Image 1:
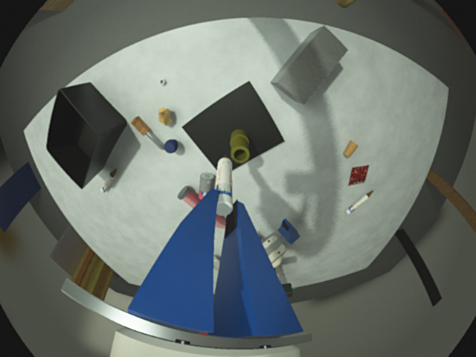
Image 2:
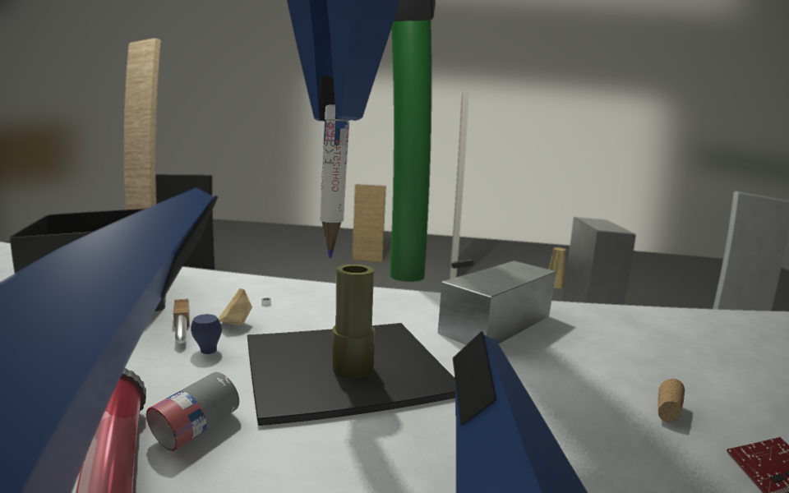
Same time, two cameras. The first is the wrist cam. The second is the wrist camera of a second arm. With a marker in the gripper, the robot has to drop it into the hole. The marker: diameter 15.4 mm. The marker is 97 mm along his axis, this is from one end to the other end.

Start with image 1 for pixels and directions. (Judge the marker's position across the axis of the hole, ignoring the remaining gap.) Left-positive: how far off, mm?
18 mm
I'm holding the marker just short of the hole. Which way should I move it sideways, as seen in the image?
Right.
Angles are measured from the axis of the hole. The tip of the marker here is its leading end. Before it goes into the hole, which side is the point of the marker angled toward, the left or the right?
It's angled toward the left.
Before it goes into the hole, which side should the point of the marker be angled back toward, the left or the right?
It should be angled back toward the right.
